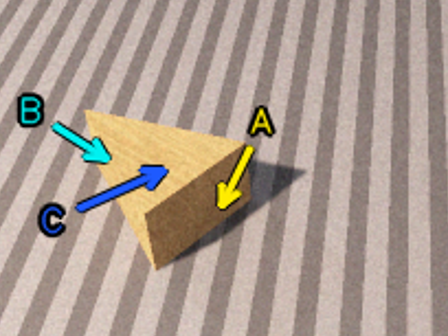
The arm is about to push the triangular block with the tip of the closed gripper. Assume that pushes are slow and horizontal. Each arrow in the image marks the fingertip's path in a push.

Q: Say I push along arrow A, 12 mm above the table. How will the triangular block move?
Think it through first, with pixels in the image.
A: The push goes from (249, 149) to (222, 205).
In the image, it goes mostly down.
The center of mass is at (162, 181). Projected to the push's height, it's at (164, 192).
The push's line passes right of the center of mass.
Pushing down, right of the center of mass, turns it clockwise.
Answer: It slides, and turns clockwise by about 35° (seen from above).
